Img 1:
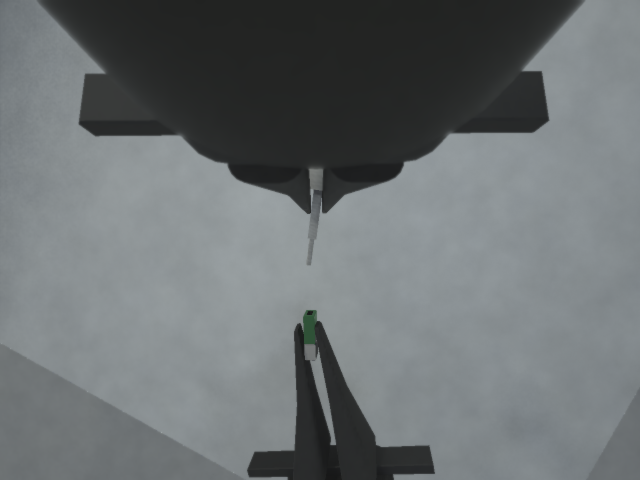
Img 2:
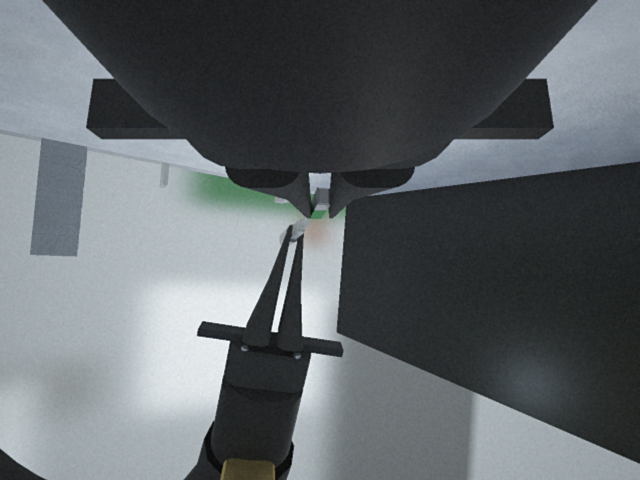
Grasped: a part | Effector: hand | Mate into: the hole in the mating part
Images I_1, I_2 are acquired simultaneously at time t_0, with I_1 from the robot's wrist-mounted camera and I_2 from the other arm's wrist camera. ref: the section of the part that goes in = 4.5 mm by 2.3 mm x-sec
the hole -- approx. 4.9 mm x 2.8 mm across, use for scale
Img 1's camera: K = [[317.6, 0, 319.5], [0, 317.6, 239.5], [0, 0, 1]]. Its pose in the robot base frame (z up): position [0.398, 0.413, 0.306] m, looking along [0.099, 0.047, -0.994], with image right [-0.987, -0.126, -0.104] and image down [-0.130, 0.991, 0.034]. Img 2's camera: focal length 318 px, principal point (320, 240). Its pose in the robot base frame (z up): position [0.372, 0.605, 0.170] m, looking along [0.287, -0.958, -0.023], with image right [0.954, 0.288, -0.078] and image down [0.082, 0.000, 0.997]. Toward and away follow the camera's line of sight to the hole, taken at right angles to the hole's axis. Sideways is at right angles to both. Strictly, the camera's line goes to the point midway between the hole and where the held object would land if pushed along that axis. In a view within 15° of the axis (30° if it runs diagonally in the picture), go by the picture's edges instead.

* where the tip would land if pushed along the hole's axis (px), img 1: (310, 311)
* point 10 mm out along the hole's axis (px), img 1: (309, 293)
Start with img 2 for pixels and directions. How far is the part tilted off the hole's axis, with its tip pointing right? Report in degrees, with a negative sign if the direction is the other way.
8
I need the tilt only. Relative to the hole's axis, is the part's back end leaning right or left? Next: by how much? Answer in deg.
8° left
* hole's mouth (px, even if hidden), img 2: (315, 211)
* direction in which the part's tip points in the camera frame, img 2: [0.32, -0.19, -0.93]
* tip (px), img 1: (308, 264)
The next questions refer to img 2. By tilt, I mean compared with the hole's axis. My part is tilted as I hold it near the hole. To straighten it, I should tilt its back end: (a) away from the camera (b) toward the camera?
a
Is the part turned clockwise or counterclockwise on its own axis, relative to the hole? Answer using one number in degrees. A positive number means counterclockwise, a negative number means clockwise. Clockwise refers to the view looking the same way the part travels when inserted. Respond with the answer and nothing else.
9
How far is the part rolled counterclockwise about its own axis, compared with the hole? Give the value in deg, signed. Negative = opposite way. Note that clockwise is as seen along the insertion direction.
9
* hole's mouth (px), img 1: (309, 312)
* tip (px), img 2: (309, 219)
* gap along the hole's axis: 24.2 mm
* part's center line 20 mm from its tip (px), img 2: (299, 227)
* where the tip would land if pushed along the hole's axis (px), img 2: (315, 207)
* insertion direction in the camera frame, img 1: [0.03, 0.98, 0.21]
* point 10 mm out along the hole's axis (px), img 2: (312, 216)
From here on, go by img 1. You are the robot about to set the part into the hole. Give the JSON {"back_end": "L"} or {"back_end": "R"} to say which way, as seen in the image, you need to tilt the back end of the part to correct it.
{"back_end": "L"}
